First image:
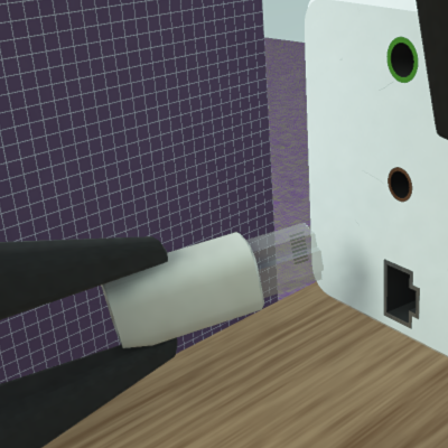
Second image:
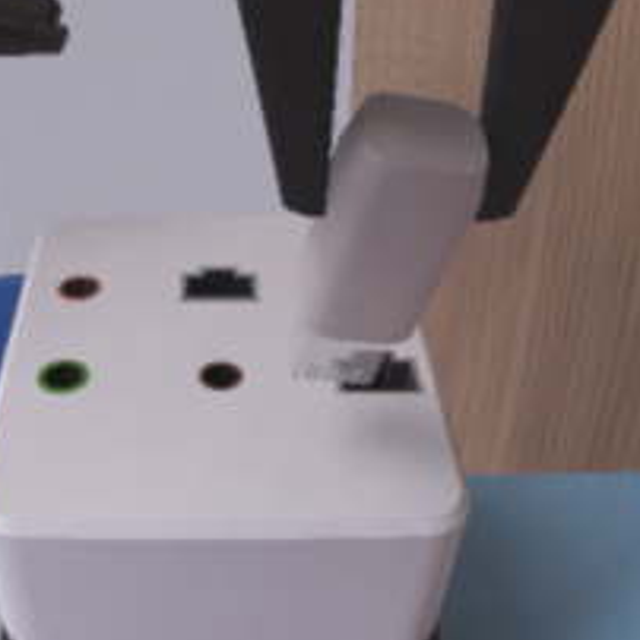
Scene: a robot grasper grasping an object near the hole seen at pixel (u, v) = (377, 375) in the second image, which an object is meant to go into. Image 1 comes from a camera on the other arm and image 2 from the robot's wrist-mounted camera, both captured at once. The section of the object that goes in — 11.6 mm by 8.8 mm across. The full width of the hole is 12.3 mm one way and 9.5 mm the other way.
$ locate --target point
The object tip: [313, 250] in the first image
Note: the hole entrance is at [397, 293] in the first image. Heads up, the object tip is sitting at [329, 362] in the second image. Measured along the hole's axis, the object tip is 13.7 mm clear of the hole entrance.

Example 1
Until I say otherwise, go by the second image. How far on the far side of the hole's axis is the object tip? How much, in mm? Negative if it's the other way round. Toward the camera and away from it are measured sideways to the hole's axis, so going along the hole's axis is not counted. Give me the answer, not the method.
-15.0
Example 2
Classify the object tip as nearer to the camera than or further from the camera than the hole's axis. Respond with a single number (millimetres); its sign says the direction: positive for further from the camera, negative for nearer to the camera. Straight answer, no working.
-15.0
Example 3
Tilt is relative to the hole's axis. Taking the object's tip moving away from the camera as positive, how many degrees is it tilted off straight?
15°
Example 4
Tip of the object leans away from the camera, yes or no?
Yes
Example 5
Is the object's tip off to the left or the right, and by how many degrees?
The left, 11°
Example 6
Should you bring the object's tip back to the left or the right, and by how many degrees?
The right, 11°
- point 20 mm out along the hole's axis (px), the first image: [330, 321]
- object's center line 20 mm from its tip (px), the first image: [229, 276]
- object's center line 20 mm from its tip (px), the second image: [364, 278]
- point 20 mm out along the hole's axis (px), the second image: [391, 277]
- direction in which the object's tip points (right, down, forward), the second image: [-0.13, 0.51, 0.85]
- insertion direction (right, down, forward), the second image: [0.00, 0.74, 0.67]
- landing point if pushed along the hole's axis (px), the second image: [321, 430]
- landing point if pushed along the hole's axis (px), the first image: [359, 234]
